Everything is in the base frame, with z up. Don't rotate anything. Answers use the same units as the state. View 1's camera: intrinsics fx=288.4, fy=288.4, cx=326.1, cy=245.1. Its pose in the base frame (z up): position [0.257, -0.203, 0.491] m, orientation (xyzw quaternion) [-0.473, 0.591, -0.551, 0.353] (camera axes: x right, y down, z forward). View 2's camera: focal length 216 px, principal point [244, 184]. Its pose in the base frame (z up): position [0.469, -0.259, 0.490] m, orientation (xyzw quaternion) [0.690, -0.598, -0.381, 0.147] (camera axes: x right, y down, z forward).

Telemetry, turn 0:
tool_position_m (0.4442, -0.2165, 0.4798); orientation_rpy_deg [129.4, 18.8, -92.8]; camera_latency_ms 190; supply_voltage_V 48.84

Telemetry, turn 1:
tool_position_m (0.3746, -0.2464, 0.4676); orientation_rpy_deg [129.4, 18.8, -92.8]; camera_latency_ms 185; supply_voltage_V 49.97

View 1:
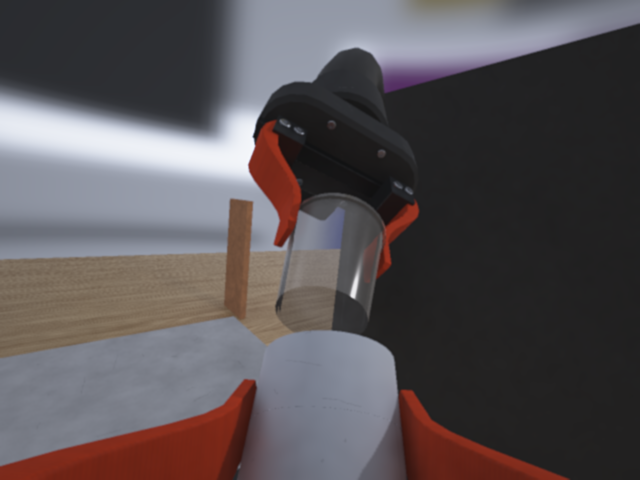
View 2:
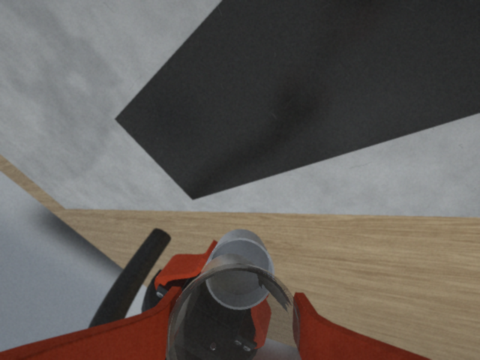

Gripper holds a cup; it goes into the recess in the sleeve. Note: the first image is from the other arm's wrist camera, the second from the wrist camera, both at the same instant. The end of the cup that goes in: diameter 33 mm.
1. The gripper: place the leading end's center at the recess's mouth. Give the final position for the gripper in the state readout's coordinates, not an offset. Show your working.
Now at (0.3746, -0.2464, 0.4676)
Move by (-0.0098, -0.0010, -0.0116)
x: 0.3746 - 0.0098 = 0.3648
y: -0.2464 - 0.0010 = -0.2474
z: 0.4676 - 0.0116 = 0.4560
So: (0.3648, -0.2474, 0.4560)

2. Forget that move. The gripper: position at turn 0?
(0.4442, -0.2165, 0.4798)
